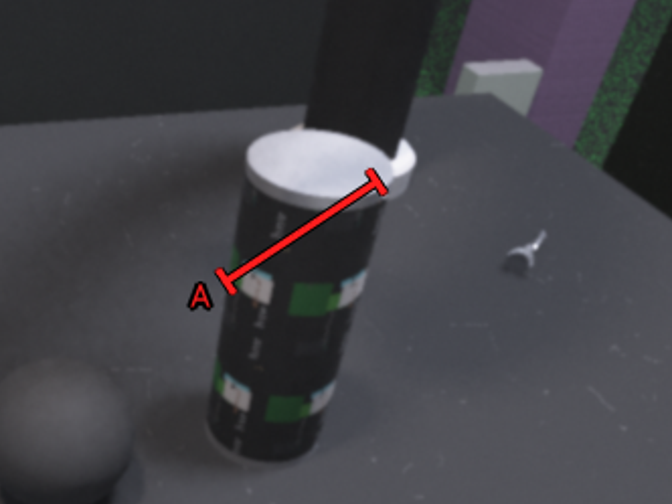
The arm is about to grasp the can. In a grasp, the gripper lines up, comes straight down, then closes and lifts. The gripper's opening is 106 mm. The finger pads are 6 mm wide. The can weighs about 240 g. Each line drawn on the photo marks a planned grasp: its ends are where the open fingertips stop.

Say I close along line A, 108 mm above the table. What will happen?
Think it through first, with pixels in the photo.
Open fingertips: (226, 281) and (376, 181)
Way in: clear.
The fingers overlap it by 26 mm from their tips.
Width at the pads: 52 mm
Once gripped, the pads press on it head-on.
Weight: about 240 g
Center of mass: (286, 313), 3 mm horizontally from the middle of where it's gripped
The pads can hold that.
Answer: It's held firmly, and lifts cleanly.
